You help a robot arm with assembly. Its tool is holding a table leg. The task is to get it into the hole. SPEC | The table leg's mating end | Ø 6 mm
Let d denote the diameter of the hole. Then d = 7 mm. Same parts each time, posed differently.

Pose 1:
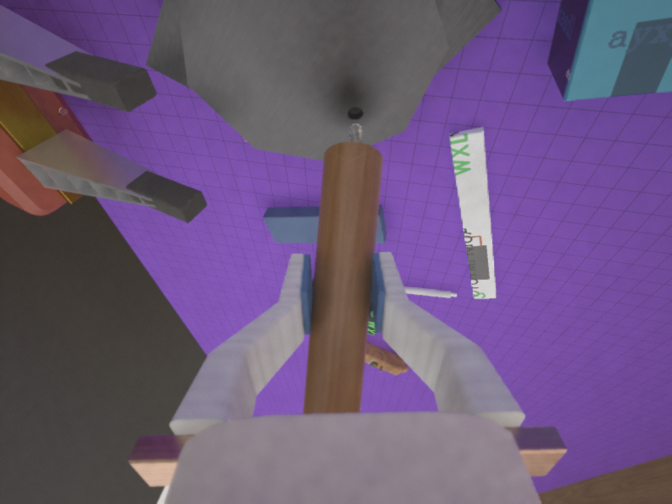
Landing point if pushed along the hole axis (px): (355, 116)
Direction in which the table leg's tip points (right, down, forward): [0.09, -0.96, 0.26]

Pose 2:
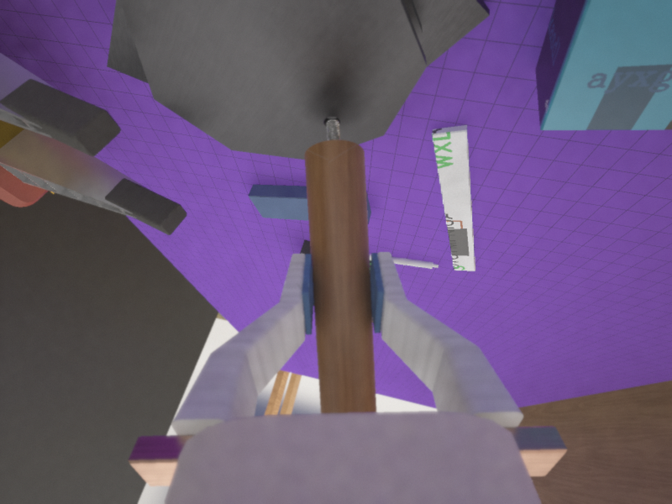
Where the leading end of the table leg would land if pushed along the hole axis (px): (332, 122)
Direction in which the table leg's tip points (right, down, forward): [-0.05, -0.97, 0.22]

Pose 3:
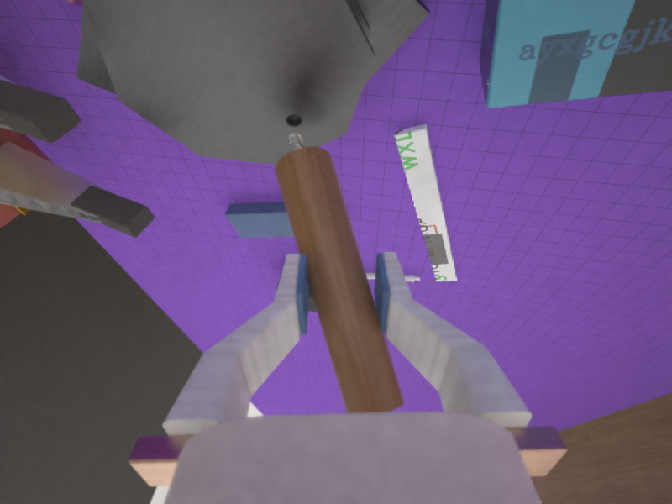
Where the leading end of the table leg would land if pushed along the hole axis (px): (294, 123)
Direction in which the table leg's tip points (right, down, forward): [-0.28, -0.91, 0.29]

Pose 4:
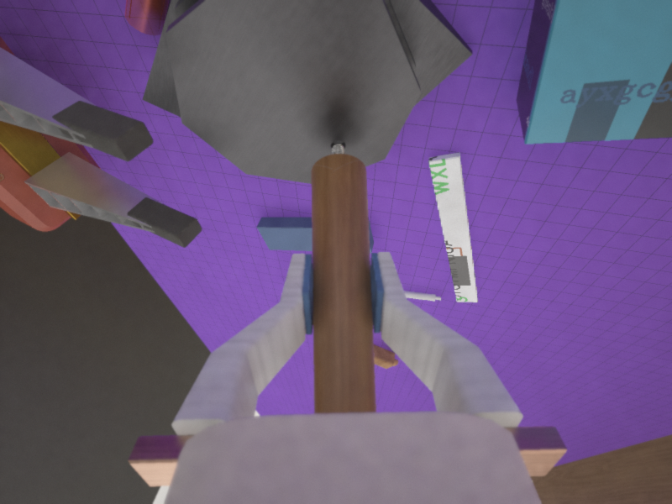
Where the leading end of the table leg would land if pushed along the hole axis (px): (338, 145)
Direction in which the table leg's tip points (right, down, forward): [-0.02, -0.88, 0.47]

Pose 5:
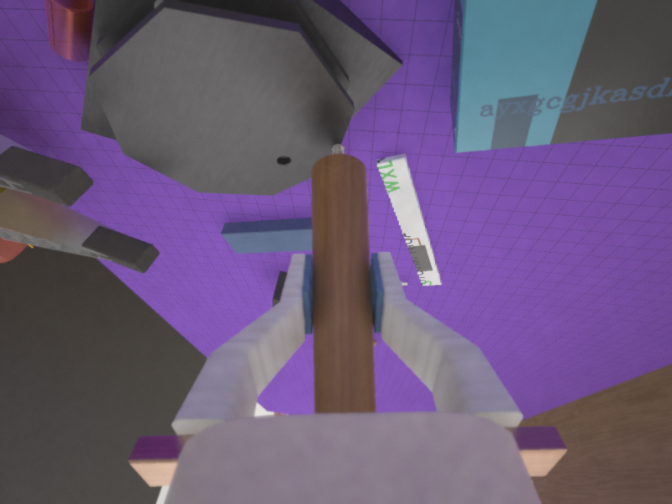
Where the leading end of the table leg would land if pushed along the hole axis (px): (338, 146)
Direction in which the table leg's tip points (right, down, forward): [-0.02, -0.88, 0.47]

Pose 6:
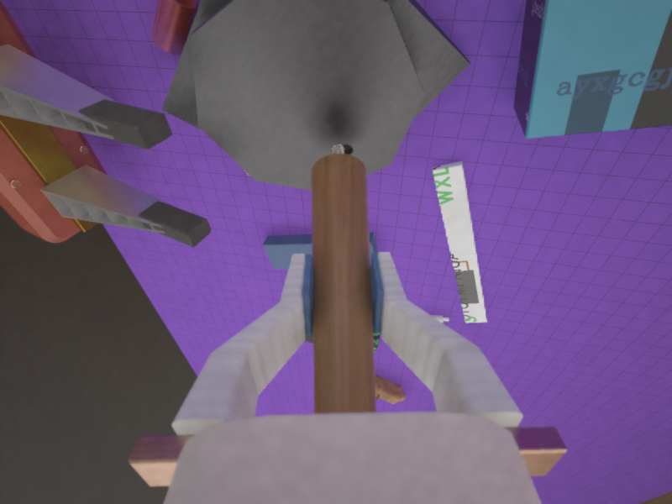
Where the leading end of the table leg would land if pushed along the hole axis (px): (338, 141)
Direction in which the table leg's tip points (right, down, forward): [-0.02, -0.88, 0.47]

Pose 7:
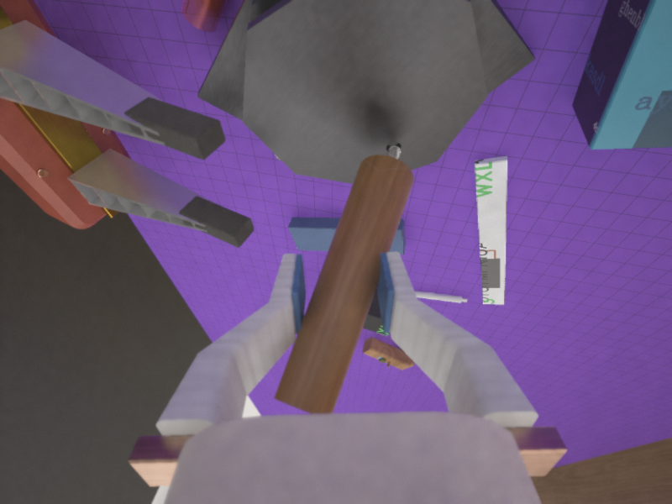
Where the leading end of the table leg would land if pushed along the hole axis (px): (394, 143)
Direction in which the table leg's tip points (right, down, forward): [0.33, -0.85, 0.40]

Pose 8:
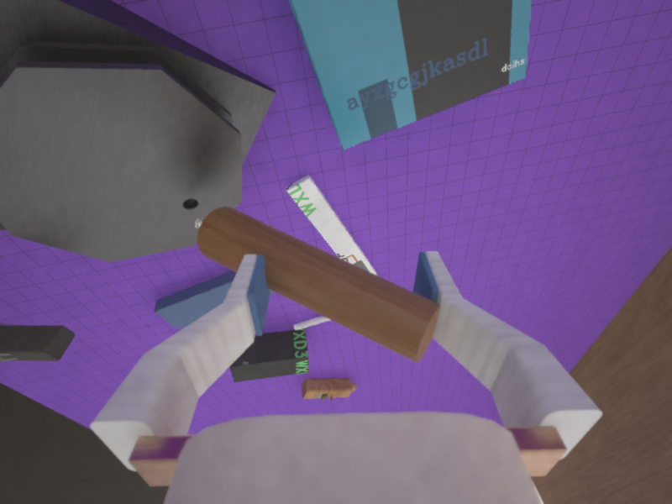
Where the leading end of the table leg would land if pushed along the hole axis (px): (193, 203)
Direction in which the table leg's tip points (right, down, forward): [-0.82, -0.34, 0.46]
